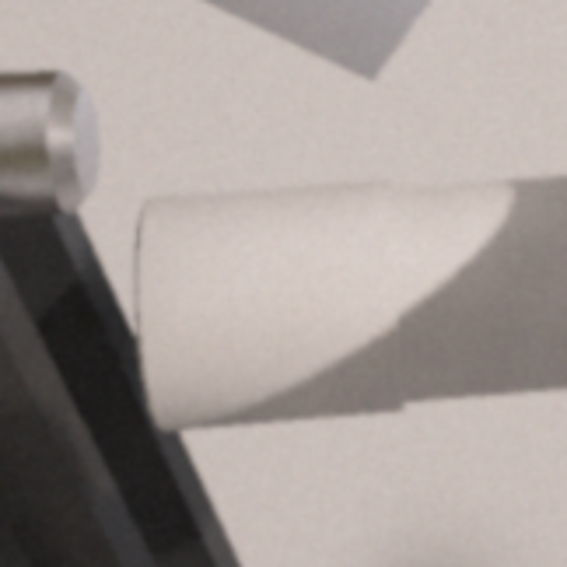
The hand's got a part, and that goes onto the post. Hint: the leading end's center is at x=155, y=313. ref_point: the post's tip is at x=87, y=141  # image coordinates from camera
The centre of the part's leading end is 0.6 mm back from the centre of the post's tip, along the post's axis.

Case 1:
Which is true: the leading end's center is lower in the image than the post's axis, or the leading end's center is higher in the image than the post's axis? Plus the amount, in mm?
11 mm lower

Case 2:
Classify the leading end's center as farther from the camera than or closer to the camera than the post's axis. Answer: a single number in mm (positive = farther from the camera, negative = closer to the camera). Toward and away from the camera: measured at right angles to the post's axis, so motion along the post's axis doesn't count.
15

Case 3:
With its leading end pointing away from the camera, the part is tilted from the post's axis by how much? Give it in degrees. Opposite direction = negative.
-2

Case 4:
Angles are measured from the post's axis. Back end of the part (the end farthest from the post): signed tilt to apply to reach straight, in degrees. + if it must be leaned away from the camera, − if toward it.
-2°
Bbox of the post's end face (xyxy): [73, 89, 100, 194]
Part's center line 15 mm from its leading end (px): x=383, y=295
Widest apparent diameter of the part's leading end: 235 px
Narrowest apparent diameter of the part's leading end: 40 px
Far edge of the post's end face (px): x=100, y=144
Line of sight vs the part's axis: 80°
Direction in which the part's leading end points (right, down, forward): [-0.99, 0.07, -0.09]
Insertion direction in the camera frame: [-1.00, 0.03, -0.04]
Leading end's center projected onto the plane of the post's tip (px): x=147, y=313
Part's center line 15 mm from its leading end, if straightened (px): x=383, y=304
